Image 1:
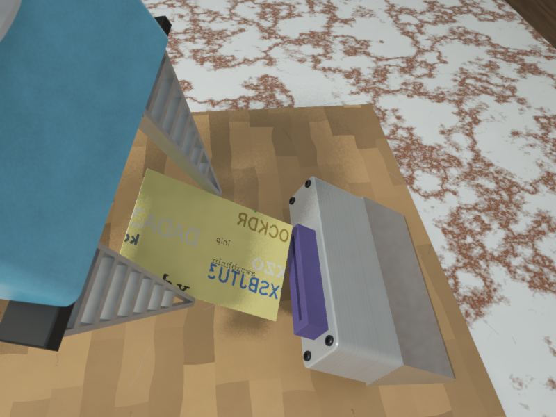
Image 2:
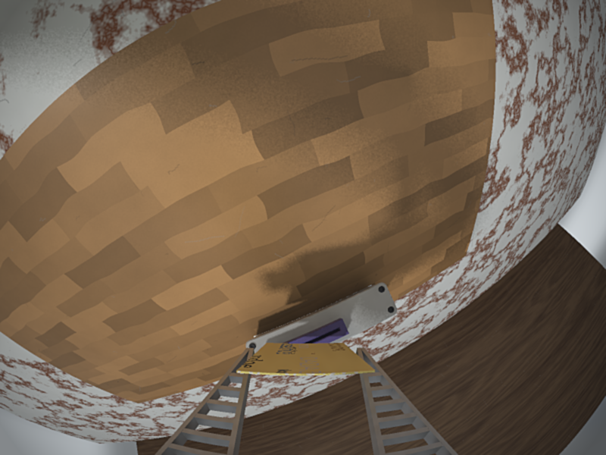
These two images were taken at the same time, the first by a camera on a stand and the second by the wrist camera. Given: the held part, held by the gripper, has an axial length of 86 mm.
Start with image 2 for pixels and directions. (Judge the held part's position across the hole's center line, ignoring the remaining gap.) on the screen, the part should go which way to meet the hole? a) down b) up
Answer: a
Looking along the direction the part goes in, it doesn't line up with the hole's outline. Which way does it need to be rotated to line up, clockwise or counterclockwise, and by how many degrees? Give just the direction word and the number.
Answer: counterclockwise 24
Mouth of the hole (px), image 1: (295, 274)
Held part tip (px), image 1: (284, 271)
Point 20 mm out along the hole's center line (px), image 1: (264, 264)
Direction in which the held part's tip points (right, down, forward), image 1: [0.84, 0.34, 0.43]
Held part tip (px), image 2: (305, 344)
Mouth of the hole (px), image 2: (304, 344)
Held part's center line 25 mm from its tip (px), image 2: (305, 349)
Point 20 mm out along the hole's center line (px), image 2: (304, 349)
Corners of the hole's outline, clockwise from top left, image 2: (269, 357), (339, 327), (340, 330), (270, 360)
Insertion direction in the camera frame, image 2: [0.00, 0.29, 0.96]
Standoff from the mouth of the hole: 6 mm
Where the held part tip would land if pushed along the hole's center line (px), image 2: (305, 342)
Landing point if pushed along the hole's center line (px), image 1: (294, 274)
